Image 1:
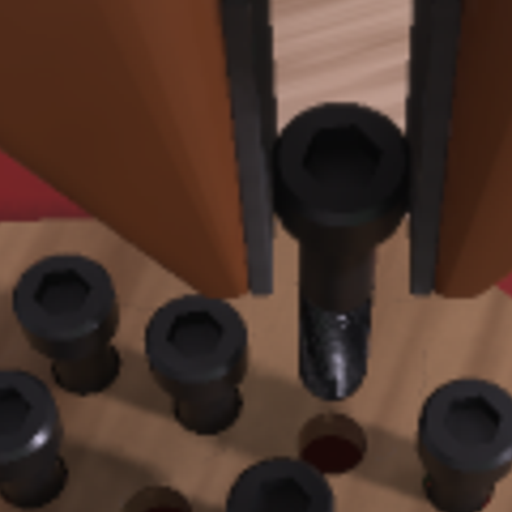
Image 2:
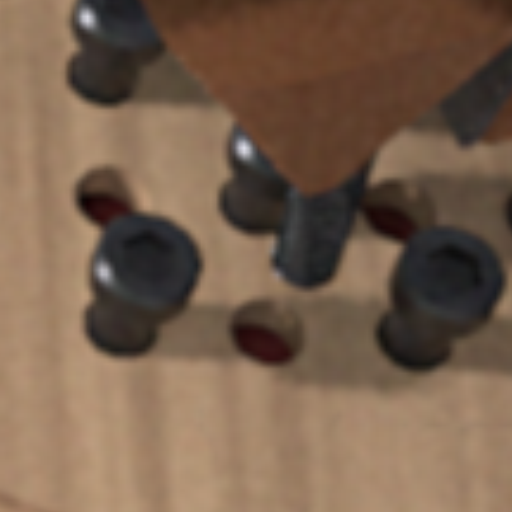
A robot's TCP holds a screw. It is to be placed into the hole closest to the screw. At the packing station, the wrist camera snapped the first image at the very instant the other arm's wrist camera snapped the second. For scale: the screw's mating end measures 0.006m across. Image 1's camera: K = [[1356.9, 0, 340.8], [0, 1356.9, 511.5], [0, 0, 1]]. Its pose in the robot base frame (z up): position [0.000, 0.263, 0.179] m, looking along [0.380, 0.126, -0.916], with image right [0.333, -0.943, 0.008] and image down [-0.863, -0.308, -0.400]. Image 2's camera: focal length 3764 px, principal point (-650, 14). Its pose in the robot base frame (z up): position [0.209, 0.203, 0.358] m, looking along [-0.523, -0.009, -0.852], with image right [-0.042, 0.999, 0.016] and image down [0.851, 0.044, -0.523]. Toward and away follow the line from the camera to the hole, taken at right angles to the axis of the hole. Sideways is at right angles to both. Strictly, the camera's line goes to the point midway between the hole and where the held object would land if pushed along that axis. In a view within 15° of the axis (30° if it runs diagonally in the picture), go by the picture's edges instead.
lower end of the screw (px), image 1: (332, 371)
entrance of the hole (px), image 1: (331, 444)
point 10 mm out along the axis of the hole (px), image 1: (331, 394)
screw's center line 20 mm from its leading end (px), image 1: (337, 262)
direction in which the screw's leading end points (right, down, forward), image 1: [-0.02, 0.31, 0.95]
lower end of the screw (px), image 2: (303, 263)
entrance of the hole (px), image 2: (267, 332)
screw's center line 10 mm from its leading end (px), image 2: (324, 198)
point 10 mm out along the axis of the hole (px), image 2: (293, 280)
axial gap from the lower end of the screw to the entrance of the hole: 13.7 mm
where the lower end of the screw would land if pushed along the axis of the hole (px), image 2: (268, 334)
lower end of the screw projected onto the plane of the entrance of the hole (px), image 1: (332, 441)

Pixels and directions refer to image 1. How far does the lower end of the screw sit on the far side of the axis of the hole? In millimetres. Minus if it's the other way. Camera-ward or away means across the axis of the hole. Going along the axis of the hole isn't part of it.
0.3

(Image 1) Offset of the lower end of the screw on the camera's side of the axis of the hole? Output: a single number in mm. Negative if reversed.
-0.3

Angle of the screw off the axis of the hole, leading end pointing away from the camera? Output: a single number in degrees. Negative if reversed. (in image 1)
6

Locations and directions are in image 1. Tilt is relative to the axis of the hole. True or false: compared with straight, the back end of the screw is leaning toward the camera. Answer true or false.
true
